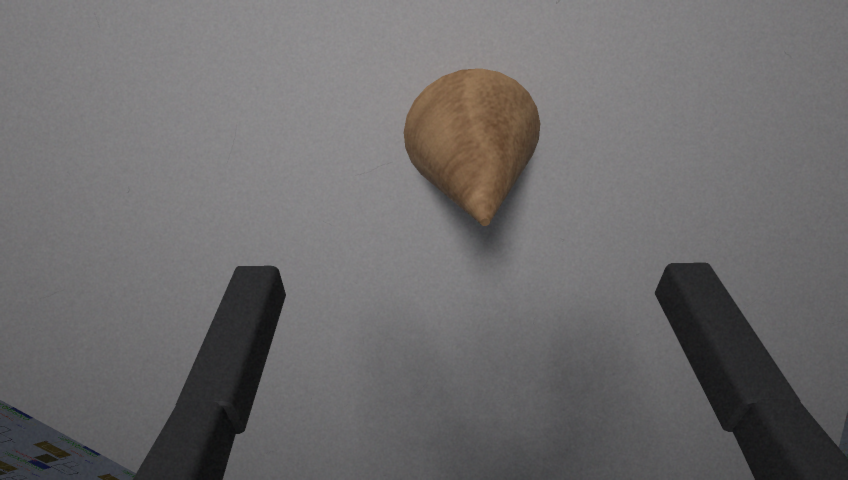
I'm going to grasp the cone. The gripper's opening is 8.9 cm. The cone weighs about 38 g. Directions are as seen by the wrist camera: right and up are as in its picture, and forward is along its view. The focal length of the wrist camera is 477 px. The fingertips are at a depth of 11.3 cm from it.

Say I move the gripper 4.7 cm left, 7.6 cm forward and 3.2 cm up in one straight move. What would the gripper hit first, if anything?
The cone

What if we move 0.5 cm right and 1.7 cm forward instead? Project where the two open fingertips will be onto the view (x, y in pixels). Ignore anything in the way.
[318, 275] and [646, 273]

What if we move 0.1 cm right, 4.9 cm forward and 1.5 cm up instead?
[327, 223] and [589, 221]

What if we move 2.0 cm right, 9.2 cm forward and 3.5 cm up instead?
[393, 180] and [600, 178]

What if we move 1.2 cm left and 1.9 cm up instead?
[231, 202] and [607, 199]
